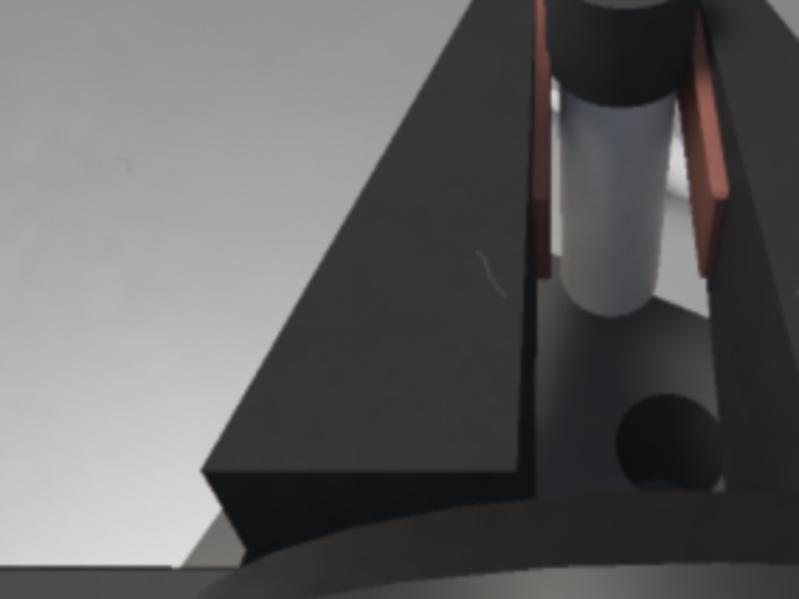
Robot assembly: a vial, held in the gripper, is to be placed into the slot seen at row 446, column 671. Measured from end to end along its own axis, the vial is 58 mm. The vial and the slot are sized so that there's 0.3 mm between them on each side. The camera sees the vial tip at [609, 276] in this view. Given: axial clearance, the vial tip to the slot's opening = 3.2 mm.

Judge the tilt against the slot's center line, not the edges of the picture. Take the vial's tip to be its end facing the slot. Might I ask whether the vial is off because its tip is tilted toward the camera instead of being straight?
No

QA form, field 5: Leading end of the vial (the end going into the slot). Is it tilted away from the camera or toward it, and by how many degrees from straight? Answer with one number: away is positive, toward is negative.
2°

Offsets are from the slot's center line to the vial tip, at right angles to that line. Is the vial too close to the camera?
No.

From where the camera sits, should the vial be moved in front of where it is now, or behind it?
in front

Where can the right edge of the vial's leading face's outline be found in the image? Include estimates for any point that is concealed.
[652, 282]

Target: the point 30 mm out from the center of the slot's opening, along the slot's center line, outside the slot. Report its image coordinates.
[690, 313]

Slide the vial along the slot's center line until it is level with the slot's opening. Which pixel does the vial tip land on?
[609, 290]
